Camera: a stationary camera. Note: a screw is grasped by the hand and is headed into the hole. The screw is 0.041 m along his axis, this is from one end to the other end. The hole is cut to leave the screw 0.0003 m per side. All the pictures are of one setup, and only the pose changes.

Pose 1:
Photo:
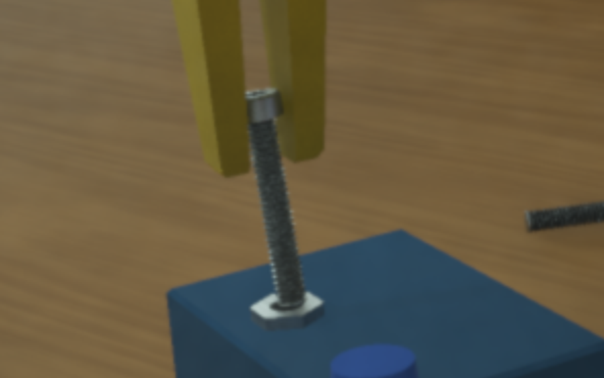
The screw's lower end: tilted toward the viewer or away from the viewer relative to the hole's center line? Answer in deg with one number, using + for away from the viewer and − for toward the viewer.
-7

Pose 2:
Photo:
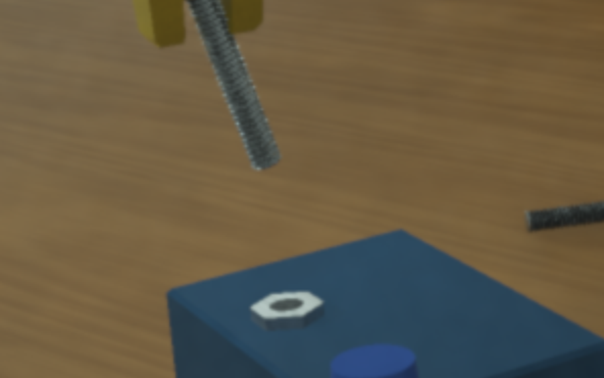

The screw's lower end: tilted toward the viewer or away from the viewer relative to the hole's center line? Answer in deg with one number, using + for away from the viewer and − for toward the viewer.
5

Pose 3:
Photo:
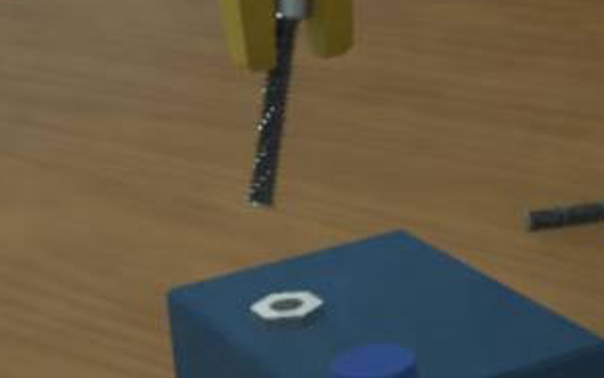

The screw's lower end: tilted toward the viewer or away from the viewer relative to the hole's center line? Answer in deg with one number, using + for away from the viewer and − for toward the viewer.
-15
